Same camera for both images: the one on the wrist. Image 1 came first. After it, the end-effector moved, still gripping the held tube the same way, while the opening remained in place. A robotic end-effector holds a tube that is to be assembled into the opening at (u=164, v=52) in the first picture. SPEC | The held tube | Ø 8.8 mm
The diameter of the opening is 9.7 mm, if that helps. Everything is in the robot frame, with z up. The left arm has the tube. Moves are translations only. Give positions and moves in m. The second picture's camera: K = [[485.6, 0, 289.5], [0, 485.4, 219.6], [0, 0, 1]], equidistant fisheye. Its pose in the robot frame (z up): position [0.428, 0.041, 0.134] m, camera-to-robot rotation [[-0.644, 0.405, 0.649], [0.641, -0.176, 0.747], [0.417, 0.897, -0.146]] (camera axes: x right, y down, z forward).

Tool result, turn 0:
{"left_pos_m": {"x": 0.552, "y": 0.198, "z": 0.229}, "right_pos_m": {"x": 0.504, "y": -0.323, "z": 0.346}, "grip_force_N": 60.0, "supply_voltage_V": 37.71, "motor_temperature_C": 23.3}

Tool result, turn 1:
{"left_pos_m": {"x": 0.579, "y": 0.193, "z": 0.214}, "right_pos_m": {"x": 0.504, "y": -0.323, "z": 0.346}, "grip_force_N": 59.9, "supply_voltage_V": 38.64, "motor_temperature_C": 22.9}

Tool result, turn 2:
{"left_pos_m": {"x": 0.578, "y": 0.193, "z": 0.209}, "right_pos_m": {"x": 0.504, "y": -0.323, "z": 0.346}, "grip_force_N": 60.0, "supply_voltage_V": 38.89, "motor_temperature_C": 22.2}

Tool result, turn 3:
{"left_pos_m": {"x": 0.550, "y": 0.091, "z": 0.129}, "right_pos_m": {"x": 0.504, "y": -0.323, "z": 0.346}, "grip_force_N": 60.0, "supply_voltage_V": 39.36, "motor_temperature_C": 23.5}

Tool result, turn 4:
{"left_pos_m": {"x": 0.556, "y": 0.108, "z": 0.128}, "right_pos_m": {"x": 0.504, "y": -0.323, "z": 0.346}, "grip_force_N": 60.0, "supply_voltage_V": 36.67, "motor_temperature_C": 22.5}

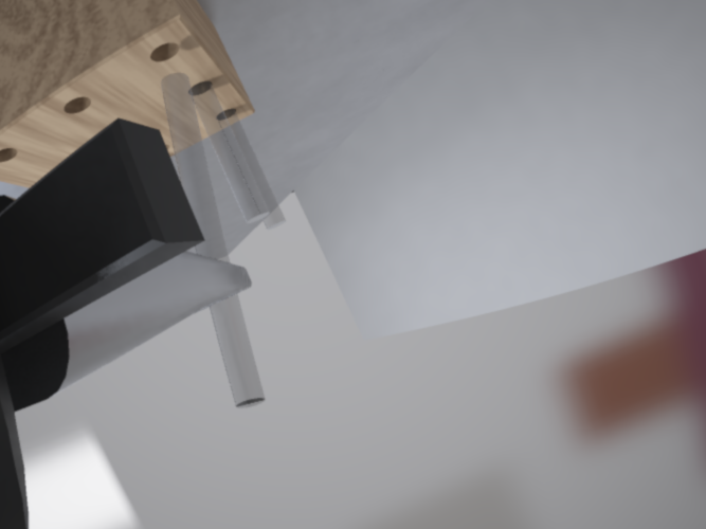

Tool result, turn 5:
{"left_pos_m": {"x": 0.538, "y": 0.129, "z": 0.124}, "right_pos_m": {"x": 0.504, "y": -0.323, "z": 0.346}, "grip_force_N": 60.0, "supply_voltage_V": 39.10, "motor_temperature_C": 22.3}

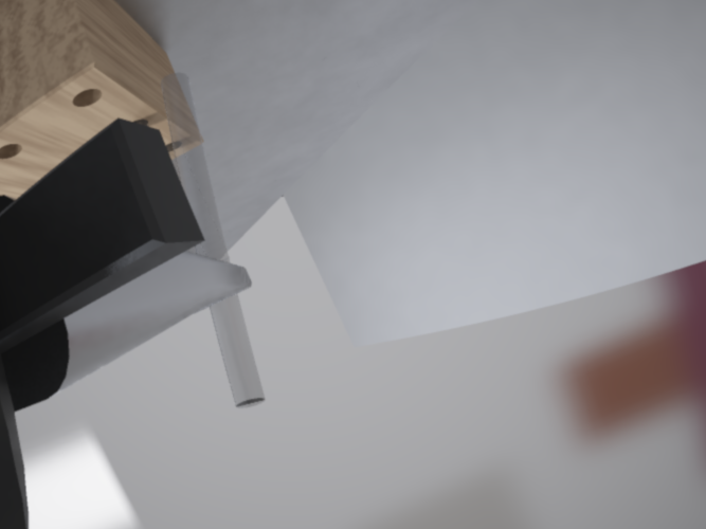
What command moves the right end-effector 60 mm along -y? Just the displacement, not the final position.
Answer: {"x": 0.000, "y": -0.060, "z": 0.000}
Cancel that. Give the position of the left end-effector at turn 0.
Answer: {"x": 0.552, "y": 0.198, "z": 0.229}
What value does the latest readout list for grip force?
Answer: 60.0 N
